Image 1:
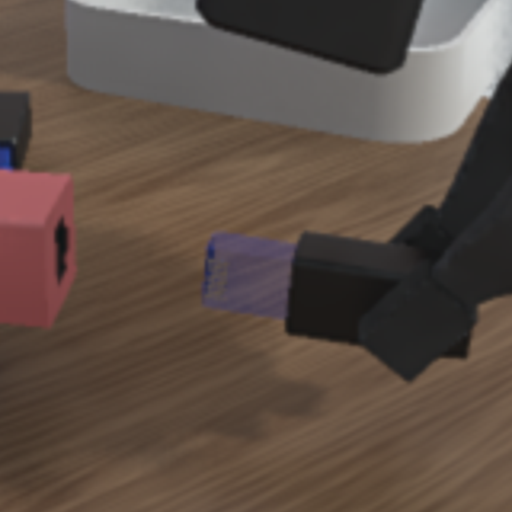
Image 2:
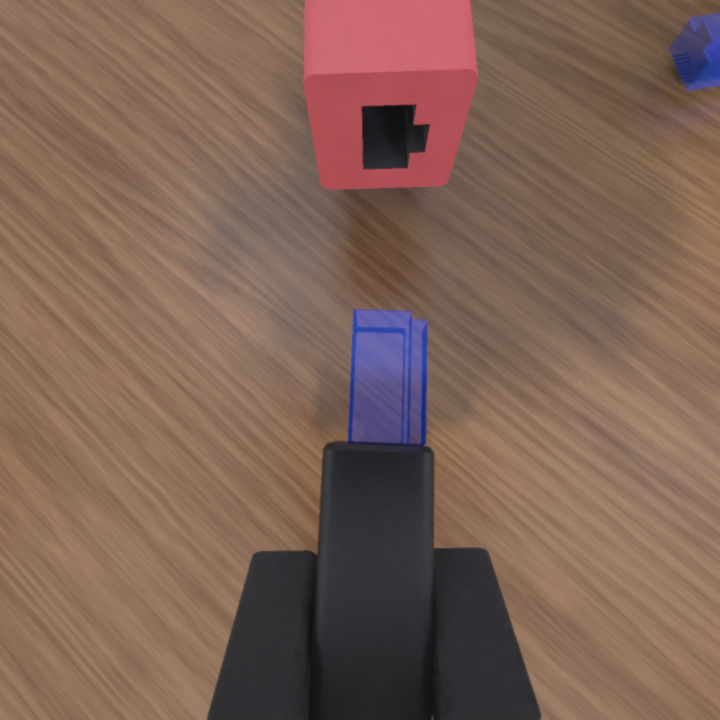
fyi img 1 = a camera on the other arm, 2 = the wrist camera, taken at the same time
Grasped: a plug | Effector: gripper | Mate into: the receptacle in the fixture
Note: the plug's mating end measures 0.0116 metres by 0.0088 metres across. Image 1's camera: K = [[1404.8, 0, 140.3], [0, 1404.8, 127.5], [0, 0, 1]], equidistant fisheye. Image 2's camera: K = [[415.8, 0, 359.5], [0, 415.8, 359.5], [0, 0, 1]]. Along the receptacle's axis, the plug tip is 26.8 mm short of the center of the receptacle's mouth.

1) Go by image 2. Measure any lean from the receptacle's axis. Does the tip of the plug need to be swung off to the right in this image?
No.
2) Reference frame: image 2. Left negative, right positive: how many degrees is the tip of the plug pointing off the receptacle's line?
3.6°
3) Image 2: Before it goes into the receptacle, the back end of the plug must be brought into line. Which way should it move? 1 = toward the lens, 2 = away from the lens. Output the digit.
1
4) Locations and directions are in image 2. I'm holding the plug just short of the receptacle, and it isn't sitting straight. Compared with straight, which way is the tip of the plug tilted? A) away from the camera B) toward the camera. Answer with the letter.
B
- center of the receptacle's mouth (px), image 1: (60, 250)
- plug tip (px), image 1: (208, 268)
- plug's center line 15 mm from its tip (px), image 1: (292, 282)
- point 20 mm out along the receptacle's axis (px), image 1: (171, 259)
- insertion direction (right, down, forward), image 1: [-0.98, -0.06, 0.18]
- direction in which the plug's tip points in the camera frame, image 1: [-0.97, -0.14, 0.21]
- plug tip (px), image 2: (381, 322)
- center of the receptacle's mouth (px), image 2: (387, 140)
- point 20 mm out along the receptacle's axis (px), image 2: (392, 271)
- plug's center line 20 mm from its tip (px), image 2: (376, 486)
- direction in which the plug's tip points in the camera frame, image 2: [0.04, -0.98, 0.17]
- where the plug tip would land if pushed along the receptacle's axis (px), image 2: (375, 141)
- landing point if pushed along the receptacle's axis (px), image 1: (58, 256)
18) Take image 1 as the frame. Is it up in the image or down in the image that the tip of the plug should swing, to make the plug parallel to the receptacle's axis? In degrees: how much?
down, 4.5°
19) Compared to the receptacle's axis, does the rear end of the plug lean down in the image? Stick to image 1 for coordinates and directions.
yes
